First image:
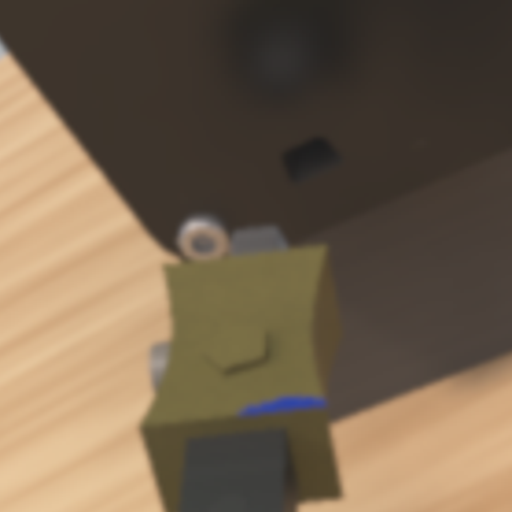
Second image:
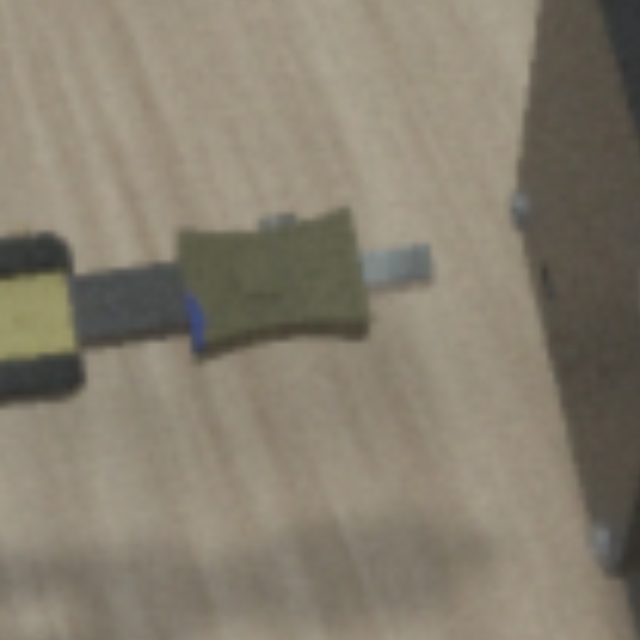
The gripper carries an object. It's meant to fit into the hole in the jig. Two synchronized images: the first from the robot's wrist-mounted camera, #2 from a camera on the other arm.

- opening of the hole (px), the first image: [310, 159]
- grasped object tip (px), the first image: [257, 242]
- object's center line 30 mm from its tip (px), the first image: [244, 454]
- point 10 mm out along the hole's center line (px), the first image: [304, 214]
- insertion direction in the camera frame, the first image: [0.00, -0.63, 0.78]
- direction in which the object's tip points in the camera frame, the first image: [-0.04, -0.62, 0.79]
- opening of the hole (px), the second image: [547, 285]
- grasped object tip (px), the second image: [431, 263]
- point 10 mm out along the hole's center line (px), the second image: [469, 293]
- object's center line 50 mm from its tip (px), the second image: [31, 320]
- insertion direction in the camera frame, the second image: [0.98, -0.11, 0.13]
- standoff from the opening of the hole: 14.4 mm
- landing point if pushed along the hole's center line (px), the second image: [543, 252]
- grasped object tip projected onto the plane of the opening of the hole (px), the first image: [269, 160]
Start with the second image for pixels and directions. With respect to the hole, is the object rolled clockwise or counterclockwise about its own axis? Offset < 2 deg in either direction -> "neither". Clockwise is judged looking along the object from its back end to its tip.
clockwise
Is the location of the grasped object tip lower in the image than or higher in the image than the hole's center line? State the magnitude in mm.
higher, 4.3 mm
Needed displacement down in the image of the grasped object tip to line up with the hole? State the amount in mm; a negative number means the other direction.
4.3
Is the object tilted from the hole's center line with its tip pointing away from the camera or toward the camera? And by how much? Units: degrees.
away, 1.2 deg
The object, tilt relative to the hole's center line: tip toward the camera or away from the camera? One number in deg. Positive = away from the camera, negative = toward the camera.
1.2
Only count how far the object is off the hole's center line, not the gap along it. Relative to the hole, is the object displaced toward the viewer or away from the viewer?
Away from the viewer
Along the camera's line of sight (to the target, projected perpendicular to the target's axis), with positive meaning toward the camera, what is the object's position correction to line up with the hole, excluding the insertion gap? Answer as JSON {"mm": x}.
{"mm": 0.8}
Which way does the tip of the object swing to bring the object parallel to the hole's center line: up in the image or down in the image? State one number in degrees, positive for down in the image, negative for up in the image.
2.5
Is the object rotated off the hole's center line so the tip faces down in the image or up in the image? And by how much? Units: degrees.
up, 2.5 deg
